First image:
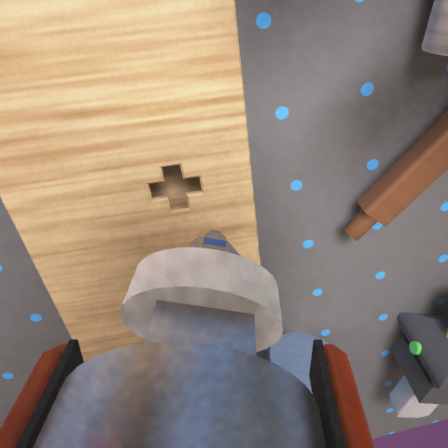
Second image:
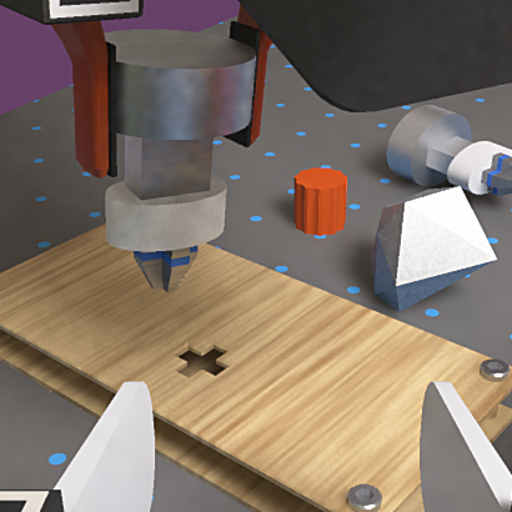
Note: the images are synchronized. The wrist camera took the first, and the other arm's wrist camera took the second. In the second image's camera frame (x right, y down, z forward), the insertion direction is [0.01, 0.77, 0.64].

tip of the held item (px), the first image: (212, 241)
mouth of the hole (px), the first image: (175, 189)
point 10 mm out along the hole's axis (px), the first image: (173, 210)
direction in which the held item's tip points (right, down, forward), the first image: [-0.01, -0.44, 0.90]
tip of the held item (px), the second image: (164, 285)
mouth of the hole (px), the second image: (201, 358)
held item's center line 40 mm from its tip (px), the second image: (171, 93)
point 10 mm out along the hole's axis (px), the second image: (198, 323)
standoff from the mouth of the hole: 24 mm
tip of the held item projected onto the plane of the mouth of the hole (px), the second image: (175, 376)
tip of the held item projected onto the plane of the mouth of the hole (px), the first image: (208, 184)
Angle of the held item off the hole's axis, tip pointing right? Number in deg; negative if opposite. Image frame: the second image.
-7
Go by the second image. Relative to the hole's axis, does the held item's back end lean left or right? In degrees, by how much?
right, 7°
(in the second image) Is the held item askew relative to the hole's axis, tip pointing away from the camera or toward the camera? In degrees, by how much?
toward, 1°
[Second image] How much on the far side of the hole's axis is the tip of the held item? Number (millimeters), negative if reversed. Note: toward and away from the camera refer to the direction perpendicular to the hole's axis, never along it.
-6
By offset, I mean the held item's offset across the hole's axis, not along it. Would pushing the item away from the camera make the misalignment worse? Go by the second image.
No
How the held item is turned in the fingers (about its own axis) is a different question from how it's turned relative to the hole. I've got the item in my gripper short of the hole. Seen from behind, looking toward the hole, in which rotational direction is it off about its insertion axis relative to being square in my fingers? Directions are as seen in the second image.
Clockwise
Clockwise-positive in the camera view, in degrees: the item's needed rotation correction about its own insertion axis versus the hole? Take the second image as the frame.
-17°
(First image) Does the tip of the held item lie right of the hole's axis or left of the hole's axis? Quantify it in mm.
right, 9 mm
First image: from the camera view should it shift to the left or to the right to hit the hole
to the left
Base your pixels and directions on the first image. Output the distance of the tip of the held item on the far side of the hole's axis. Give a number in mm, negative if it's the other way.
-1
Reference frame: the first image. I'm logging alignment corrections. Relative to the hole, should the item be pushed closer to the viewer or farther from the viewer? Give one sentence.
It should be pushed farther from the viewer.
